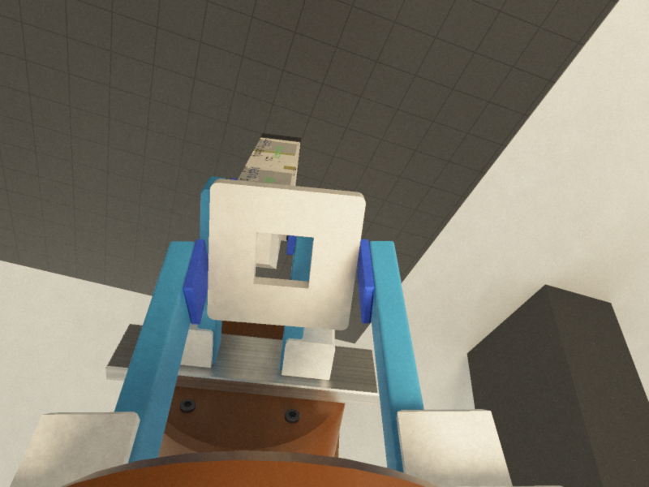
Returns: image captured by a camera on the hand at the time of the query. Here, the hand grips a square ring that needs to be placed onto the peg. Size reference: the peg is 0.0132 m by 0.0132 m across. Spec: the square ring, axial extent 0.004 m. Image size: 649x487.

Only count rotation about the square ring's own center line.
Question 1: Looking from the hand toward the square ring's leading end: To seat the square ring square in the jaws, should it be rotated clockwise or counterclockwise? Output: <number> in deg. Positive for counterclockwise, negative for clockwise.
6
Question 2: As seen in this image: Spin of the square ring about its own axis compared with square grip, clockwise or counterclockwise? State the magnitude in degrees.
Clockwise, 6°
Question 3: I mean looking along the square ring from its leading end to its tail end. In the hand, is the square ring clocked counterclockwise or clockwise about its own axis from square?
Counterclockwise
